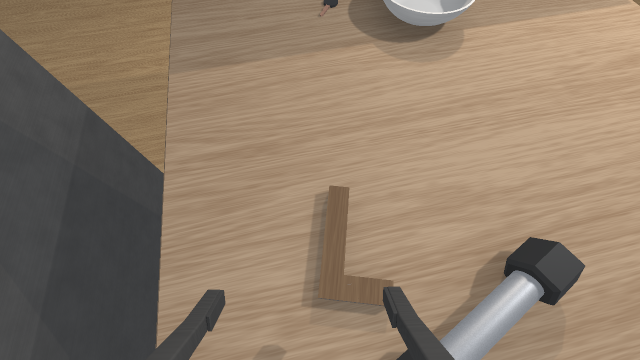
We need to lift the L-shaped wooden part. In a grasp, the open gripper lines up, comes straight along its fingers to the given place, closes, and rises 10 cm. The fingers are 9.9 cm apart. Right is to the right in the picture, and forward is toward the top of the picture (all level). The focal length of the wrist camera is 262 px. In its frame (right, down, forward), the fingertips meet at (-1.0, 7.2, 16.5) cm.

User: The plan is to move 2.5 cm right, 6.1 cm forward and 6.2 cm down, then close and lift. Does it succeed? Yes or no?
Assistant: Yes

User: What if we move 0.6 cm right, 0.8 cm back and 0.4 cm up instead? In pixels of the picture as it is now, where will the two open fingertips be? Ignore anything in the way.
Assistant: (230, 311) and (395, 308)

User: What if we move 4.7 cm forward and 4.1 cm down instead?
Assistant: (249, 238) and (366, 236)
